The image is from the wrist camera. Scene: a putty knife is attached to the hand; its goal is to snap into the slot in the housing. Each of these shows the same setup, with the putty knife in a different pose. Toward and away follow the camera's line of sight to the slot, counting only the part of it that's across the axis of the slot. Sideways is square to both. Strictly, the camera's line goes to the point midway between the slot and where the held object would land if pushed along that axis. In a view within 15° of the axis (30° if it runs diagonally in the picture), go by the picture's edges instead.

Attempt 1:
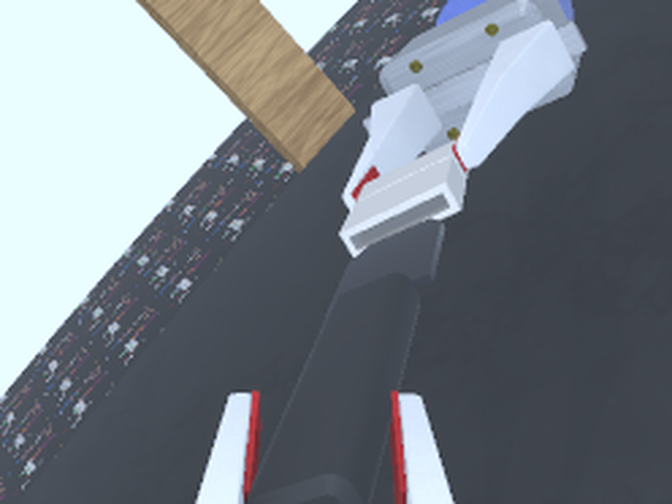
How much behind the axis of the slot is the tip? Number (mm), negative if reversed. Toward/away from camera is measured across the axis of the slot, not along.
-2
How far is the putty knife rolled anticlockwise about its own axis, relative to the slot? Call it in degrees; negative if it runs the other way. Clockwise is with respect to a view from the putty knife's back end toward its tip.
-1
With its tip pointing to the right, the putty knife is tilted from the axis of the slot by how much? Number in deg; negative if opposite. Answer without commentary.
0
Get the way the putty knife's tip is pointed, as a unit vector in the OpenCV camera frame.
[0.18, -0.44, 0.88]

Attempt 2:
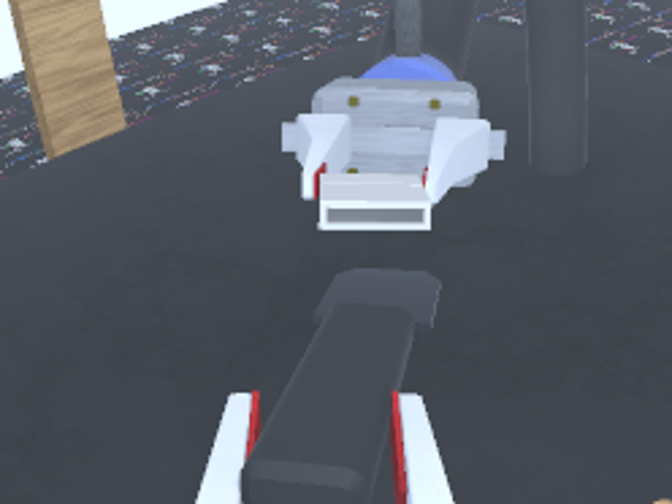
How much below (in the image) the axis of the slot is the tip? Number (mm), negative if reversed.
6
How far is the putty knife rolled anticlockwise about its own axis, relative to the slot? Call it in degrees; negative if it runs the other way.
0
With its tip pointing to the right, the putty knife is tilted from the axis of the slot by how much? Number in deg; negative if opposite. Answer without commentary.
11
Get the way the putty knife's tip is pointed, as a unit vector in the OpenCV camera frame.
[0.17, -0.32, 0.93]

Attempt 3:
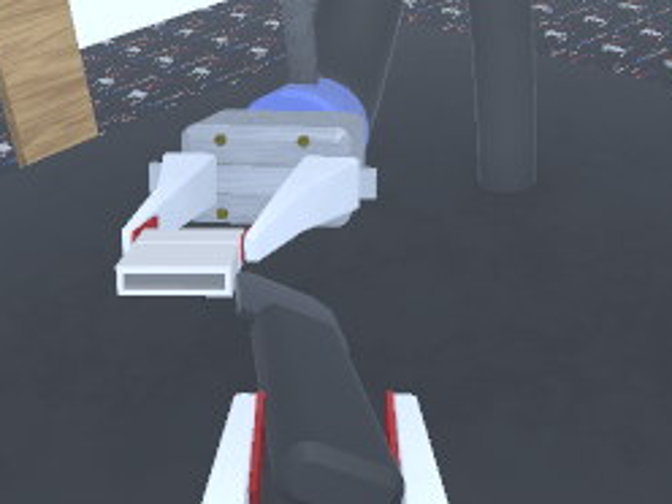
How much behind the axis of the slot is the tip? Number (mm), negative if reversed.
-13
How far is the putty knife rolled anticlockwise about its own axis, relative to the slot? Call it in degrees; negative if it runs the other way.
-24
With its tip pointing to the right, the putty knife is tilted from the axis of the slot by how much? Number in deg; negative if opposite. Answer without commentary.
-6
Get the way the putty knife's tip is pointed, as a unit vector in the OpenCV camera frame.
[-0.14, -0.28, 0.95]
